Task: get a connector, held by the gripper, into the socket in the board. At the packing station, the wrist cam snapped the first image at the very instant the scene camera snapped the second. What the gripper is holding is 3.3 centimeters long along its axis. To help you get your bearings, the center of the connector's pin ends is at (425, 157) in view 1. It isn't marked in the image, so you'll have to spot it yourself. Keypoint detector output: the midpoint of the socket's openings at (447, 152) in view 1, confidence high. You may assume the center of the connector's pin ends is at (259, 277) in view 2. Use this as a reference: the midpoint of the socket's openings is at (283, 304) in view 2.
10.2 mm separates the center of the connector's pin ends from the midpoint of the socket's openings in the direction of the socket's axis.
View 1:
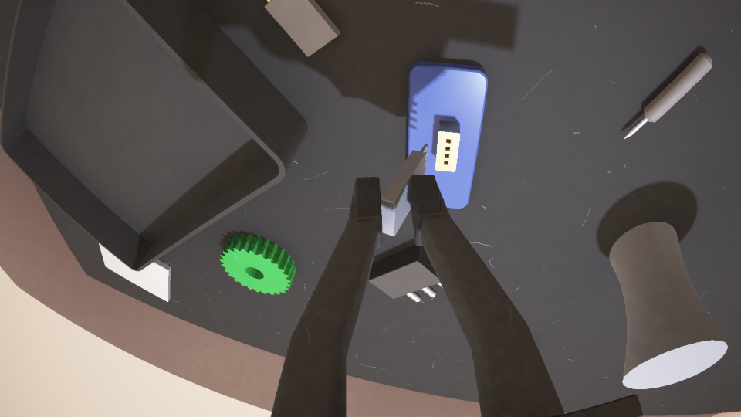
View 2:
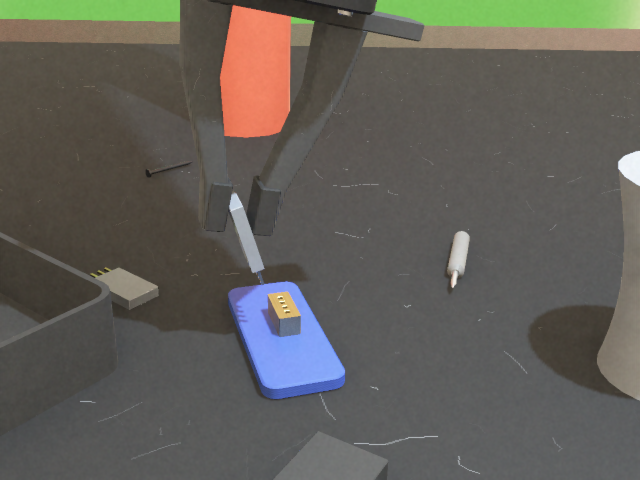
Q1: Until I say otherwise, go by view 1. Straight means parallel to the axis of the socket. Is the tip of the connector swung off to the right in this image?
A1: Yes.

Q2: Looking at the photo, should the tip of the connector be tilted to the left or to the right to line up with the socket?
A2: To the left.

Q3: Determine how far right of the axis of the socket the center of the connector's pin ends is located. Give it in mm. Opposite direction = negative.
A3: -8.0

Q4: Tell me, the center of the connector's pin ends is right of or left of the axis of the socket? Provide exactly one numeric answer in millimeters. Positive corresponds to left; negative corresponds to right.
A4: 8.0

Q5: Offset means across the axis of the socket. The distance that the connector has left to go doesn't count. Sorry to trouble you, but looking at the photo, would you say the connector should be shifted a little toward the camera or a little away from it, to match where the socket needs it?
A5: away

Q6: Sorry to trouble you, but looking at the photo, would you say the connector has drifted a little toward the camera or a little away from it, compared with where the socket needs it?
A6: toward
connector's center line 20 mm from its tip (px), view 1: (404, 191)
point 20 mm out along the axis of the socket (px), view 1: (445, 186)
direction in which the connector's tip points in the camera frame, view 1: [0.45, -0.65, 0.62]
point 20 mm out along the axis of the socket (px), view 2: (283, 256)
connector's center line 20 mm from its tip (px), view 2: (243, 231)
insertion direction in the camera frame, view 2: [-0.02, 0.90, 0.43]
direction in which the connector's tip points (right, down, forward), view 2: [0.25, 0.84, 0.49]
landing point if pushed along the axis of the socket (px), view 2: (260, 301)
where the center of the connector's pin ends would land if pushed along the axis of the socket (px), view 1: (427, 141)
